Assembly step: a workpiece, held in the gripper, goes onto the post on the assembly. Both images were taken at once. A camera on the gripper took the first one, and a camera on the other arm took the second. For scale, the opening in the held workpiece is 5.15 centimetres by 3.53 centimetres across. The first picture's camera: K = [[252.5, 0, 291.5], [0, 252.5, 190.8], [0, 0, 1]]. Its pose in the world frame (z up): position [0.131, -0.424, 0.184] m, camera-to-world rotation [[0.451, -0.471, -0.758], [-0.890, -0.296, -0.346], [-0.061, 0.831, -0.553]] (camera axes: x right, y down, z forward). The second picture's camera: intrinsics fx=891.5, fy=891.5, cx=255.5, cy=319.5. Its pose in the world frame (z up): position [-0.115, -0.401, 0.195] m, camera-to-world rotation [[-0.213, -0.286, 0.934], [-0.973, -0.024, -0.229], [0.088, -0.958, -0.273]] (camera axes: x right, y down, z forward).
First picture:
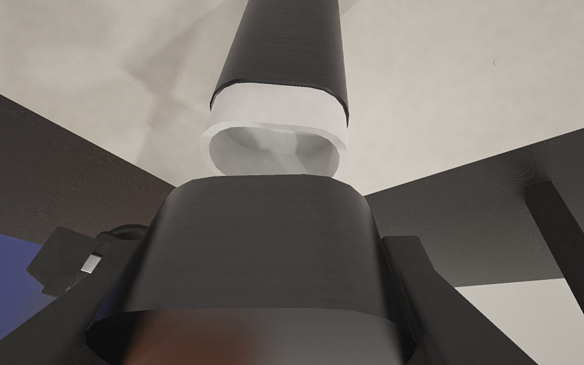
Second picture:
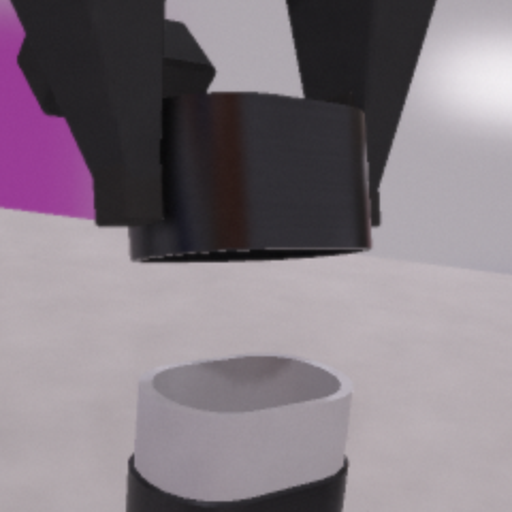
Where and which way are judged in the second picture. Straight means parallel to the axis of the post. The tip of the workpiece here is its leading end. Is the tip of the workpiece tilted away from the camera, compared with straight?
No
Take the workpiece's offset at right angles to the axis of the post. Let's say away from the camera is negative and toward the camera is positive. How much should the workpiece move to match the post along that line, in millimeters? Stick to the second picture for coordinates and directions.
+3 mm
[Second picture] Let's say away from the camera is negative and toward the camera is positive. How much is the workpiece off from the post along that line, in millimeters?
-3 mm
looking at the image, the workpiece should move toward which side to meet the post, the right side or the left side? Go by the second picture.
the right side
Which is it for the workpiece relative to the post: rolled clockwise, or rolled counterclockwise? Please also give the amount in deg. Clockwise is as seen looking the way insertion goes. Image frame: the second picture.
5° counterclockwise
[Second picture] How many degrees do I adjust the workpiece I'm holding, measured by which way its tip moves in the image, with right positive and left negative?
-9°
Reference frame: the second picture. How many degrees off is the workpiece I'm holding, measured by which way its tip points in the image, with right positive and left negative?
9°
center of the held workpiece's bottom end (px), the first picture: (267, 232)
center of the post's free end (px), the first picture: (274, 161)
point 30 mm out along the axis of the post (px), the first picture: (263, 244)
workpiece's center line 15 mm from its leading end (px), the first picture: (262, 283)
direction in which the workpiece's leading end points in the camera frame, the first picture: [0.01, -0.64, 0.77]
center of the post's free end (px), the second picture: (248, 381)
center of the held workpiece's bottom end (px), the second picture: (254, 256)
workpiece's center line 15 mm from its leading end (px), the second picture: (250, 187)
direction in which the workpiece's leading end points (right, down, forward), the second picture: [0.06, 1.00, 0.02]
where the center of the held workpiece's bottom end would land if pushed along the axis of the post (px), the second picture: (243, 376)
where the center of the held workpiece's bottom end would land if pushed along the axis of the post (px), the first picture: (277, 155)
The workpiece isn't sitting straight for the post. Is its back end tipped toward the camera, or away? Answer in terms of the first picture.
Toward
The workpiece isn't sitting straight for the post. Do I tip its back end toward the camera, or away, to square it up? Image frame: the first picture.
Away
